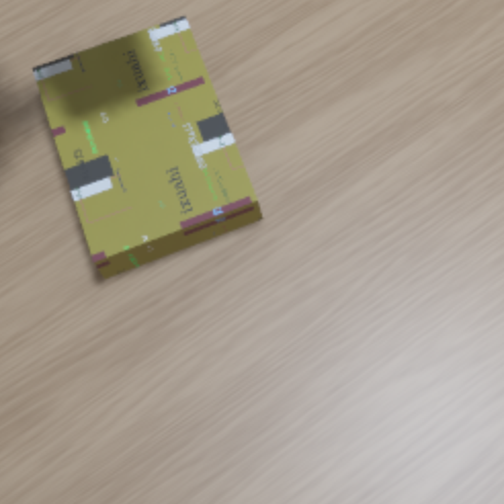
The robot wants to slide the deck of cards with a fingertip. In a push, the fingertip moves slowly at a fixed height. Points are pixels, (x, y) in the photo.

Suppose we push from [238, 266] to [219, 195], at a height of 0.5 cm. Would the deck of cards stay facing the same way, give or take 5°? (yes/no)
no
